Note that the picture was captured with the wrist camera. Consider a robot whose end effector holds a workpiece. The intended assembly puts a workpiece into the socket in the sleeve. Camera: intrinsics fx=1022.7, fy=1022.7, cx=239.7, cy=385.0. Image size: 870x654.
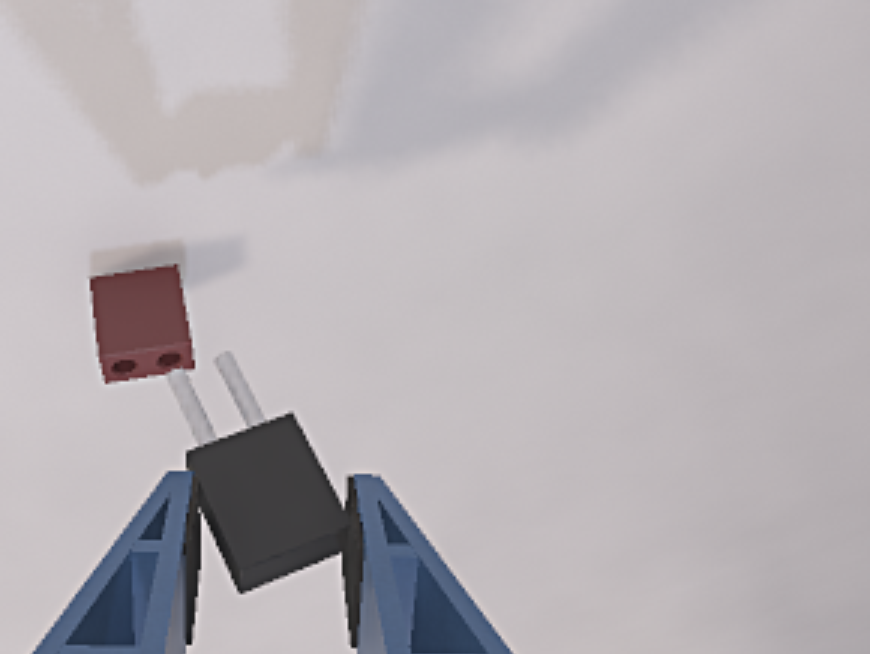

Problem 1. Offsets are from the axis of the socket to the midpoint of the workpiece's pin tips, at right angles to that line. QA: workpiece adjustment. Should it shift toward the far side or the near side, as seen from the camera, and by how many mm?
Far side, 14.2 mm
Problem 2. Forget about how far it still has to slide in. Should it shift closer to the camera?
No
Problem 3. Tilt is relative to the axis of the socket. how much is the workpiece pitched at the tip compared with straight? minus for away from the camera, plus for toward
+3°
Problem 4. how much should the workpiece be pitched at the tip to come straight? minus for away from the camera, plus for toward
-3°
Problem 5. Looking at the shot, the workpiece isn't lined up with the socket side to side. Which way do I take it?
Left
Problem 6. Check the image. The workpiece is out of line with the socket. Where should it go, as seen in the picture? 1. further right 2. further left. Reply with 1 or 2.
2
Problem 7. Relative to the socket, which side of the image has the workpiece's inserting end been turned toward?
Left
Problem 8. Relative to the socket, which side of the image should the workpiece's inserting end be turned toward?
Right
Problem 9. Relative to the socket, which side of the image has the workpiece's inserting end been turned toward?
Left
